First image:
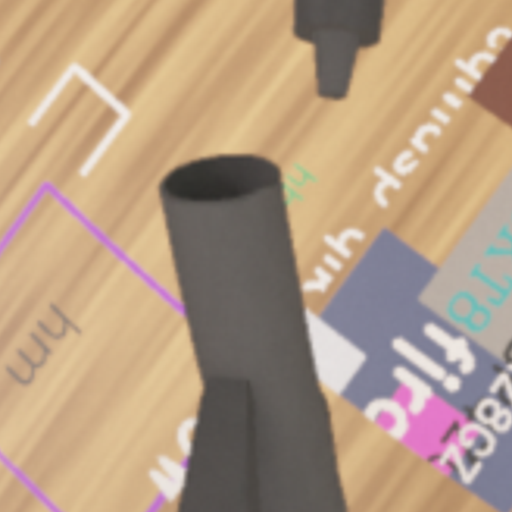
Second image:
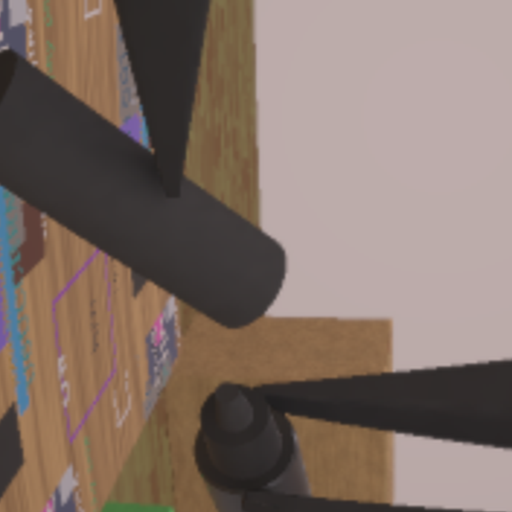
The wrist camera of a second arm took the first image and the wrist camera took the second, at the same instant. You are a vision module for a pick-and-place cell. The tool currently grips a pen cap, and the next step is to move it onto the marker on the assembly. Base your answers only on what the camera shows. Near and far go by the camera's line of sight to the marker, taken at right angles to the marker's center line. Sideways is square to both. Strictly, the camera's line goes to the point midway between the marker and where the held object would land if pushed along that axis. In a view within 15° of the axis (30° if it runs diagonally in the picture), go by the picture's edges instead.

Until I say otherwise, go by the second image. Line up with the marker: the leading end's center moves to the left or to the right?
Left

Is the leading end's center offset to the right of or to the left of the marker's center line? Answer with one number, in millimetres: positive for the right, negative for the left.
+8.1

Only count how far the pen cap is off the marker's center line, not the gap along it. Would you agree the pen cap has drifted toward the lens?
No

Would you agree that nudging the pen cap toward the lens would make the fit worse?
No

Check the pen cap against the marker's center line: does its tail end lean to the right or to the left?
Left

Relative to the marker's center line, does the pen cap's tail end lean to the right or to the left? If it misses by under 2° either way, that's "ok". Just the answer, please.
Left
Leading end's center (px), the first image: (219, 177)
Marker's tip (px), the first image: (332, 96)
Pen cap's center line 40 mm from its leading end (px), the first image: (276, 449)
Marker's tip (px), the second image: (226, 392)
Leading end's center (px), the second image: (250, 283)
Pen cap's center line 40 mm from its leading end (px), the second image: (46, 146)
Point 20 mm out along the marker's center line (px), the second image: (203, 323)
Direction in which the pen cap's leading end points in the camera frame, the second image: [0.58, 0.53, 0.62]
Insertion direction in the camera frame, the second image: [0.00, 0.67, 0.74]
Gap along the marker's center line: 11.3 mm
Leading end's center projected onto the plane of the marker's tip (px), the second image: (260, 323)
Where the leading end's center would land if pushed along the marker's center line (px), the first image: (226, 85)

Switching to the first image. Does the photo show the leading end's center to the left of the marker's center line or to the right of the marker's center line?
Left

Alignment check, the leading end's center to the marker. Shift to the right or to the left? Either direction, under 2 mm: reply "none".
Right
